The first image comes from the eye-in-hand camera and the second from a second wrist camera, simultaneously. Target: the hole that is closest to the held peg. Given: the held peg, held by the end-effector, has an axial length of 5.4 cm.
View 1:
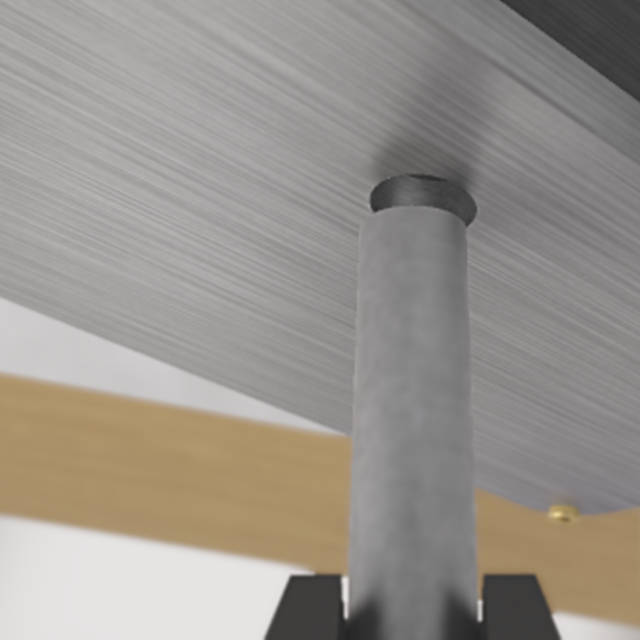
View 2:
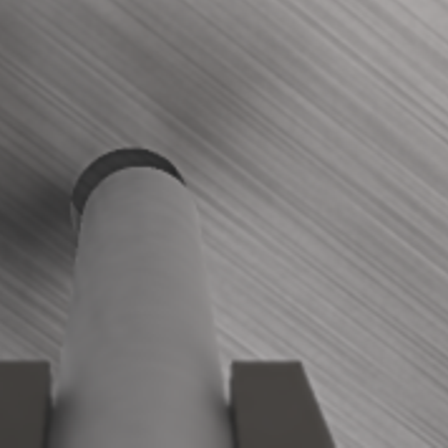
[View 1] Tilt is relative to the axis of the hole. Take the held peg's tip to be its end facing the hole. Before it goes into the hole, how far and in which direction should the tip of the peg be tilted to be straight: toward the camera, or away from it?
5° away from the camera
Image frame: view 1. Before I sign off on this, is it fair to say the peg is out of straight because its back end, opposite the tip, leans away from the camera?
Yes
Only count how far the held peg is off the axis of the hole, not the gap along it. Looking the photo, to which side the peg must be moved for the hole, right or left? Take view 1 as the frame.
Right
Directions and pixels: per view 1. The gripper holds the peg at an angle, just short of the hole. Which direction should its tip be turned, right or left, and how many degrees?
Right, 7 degrees
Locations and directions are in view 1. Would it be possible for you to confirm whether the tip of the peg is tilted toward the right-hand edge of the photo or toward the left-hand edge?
It is tilted toward the left-hand edge.
